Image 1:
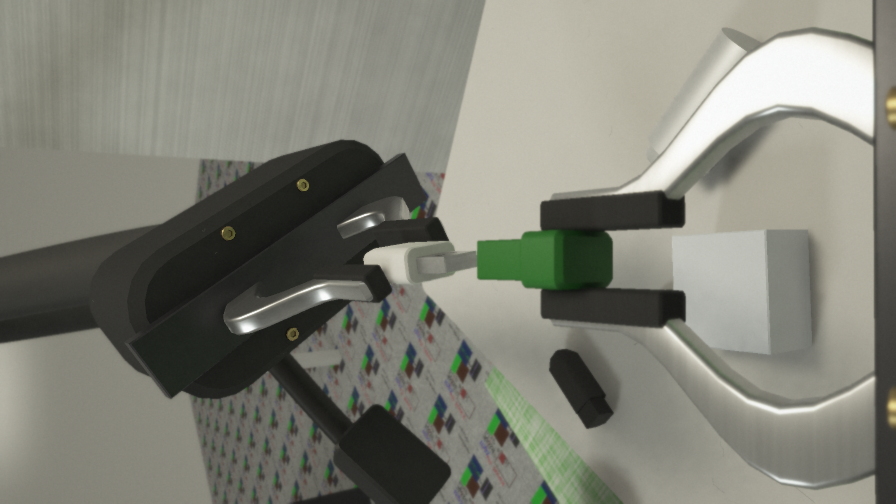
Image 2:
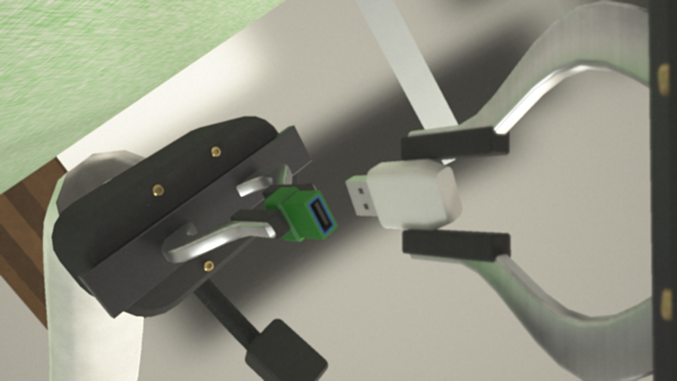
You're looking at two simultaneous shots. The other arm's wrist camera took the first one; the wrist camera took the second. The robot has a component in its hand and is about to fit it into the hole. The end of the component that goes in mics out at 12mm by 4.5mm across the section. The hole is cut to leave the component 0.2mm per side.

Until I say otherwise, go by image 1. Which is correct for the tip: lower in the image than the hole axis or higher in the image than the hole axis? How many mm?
0 mm

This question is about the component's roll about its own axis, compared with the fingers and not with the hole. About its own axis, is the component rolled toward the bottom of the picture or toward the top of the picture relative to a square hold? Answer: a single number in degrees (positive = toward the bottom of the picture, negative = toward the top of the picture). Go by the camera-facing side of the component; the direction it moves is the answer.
-25

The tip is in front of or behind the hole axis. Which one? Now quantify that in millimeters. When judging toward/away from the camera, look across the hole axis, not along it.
9 mm behind

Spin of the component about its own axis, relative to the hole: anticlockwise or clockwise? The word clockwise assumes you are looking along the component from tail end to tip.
clockwise

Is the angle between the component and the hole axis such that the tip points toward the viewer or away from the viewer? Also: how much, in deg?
0°

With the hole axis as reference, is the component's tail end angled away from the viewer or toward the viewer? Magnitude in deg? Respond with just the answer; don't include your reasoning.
0°

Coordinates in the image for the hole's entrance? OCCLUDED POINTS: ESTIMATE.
(502, 260)

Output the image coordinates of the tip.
(461, 262)

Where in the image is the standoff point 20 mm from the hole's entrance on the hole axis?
(444, 260)

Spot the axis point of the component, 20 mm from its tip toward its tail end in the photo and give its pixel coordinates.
(414, 262)

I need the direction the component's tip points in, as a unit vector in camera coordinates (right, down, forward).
[0.67, -0.01, -0.75]

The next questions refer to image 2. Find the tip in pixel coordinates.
(355, 195)

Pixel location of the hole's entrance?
(321, 215)

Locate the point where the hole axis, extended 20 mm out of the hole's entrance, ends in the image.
(360, 216)

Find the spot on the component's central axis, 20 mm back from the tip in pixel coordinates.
(404, 195)

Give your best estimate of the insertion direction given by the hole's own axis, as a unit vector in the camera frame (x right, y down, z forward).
[-0.68, 0.01, 0.74]

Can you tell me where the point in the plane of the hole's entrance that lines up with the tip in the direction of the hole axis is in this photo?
(310, 196)

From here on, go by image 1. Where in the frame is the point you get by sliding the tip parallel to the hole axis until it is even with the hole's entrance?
(526, 261)

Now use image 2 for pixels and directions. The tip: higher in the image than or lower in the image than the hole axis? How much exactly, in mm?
7 mm higher

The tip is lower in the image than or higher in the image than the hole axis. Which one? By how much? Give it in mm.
7 mm higher
